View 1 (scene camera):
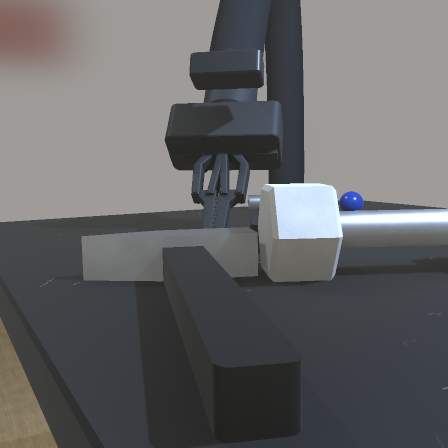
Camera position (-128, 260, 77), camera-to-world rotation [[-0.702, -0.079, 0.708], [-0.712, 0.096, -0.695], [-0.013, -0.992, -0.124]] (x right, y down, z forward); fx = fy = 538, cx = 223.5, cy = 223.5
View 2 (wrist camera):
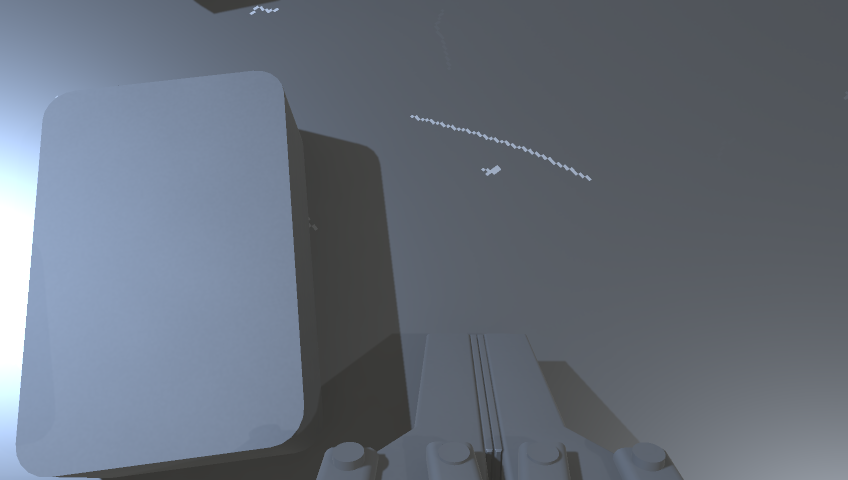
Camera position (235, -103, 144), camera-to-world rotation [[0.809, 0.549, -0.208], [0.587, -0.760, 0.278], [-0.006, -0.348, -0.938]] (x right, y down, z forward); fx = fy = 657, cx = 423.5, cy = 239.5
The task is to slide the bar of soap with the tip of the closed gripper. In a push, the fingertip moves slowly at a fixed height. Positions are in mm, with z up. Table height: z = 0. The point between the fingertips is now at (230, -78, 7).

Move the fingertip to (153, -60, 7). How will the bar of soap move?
It slides, and turns counterclockwise by about 15° (seen from above).

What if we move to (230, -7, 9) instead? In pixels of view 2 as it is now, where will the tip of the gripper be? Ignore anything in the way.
(646, 116)

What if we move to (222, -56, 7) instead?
(504, 261)
